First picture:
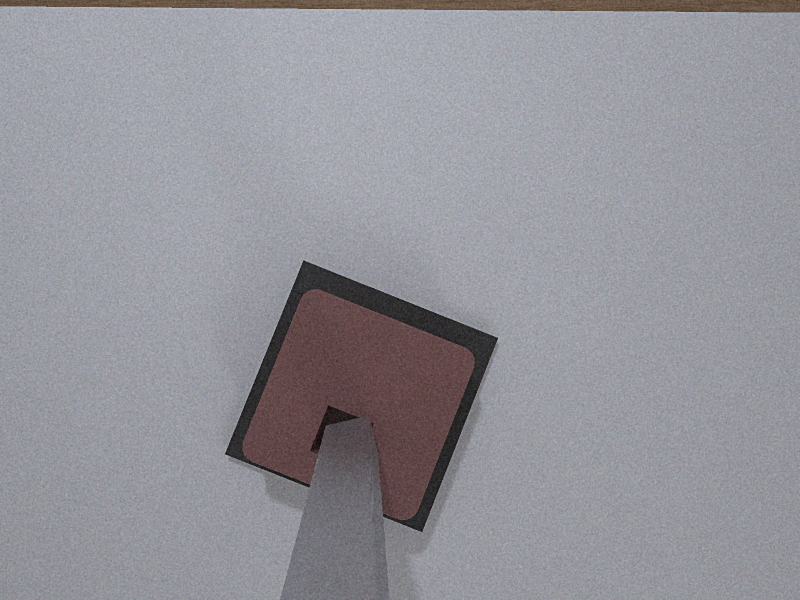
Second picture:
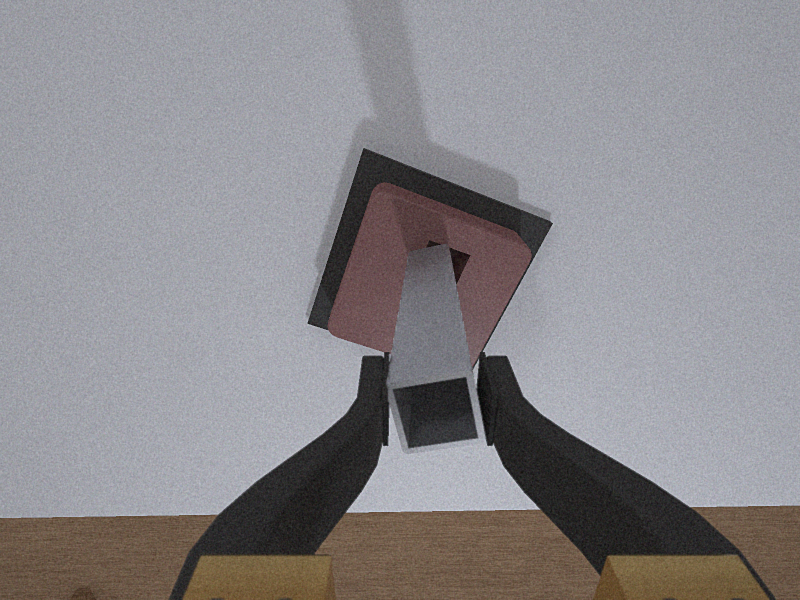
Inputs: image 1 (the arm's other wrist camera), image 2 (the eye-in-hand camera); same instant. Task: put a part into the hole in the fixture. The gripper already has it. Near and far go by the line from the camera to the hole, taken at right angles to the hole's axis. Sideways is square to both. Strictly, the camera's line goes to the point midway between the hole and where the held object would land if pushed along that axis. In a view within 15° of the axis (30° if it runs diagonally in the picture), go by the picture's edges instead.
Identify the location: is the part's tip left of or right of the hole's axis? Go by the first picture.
Right

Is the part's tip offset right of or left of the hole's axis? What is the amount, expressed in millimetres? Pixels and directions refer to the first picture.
5.1 mm right

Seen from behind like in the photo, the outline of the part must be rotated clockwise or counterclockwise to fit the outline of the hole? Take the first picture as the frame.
clockwise

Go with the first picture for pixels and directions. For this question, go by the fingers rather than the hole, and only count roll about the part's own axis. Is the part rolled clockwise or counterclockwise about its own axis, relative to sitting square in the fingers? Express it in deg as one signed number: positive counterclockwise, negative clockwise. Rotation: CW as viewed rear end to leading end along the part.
13.0

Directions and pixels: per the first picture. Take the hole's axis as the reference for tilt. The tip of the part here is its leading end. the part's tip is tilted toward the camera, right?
yes
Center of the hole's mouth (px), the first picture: (341, 437)
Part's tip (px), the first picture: (351, 442)
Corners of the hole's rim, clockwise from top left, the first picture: (328, 405), (373, 423), (355, 469), (309, 450)
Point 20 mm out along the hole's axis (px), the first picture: (336, 450)
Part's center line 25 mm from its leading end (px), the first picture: (350, 466)
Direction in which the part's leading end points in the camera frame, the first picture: [-0.08, -0.07, 0.99]
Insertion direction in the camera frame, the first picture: [-0.02, 0.02, 1.00]
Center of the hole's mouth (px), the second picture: (441, 267)
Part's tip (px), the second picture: (431, 267)
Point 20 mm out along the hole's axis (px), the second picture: (445, 283)
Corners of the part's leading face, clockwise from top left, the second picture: (407, 251), (448, 243), (455, 282), (416, 289)
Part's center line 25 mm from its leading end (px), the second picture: (432, 282)
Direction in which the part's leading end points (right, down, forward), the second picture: [0.06, -0.37, 0.93]
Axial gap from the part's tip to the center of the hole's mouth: 3.2 mm
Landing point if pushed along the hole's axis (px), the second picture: (431, 264)
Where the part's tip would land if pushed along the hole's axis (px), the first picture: (352, 440)

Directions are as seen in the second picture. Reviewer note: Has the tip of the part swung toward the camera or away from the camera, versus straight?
The tip has swung 6.0° away from the camera.
